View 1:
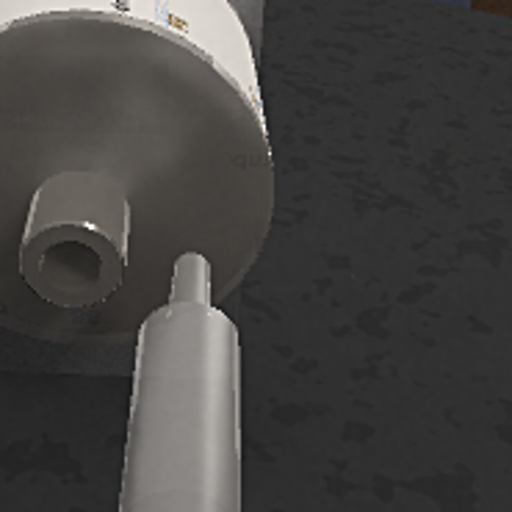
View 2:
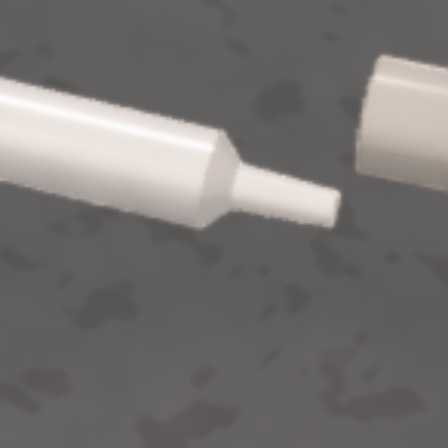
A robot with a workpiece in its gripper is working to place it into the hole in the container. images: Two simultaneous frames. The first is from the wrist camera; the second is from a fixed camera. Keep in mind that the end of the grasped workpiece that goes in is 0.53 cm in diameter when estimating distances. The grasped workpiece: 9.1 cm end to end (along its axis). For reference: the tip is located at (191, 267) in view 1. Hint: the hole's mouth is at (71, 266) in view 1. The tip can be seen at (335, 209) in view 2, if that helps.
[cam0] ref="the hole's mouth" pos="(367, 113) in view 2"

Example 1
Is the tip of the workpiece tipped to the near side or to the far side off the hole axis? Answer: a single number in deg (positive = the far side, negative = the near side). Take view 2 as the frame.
-1
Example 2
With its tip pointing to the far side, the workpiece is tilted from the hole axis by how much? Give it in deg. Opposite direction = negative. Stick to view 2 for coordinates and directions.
-1
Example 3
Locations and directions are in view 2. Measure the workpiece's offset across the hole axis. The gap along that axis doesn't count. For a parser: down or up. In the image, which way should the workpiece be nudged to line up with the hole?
up
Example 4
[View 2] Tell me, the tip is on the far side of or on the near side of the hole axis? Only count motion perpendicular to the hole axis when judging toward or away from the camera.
Near side
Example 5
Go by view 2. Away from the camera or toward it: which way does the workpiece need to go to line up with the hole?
away
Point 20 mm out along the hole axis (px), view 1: (54, 371)
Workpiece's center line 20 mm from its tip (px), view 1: (187, 373)
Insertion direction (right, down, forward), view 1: [0.03, -0.54, 0.84]
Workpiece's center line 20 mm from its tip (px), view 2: (166, 169)
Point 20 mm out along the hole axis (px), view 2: (200, 79)
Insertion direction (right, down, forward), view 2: [0.96, 0.22, -0.15]
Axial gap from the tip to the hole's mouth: 0.2 mm
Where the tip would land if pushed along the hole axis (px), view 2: (337, 210)
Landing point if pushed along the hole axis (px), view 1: (191, 266)
